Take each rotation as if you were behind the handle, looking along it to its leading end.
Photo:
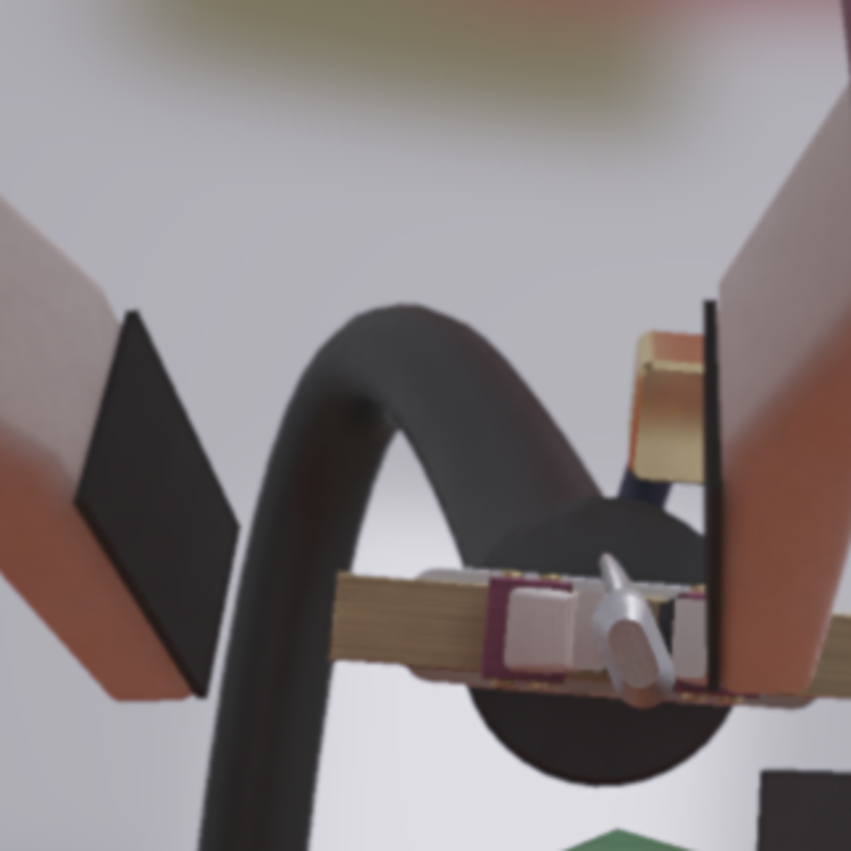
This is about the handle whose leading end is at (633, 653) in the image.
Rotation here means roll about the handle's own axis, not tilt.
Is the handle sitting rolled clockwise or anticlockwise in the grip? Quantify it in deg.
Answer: clockwise, 27 degrees
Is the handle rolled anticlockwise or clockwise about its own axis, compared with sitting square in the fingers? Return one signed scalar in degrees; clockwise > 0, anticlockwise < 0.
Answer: +27
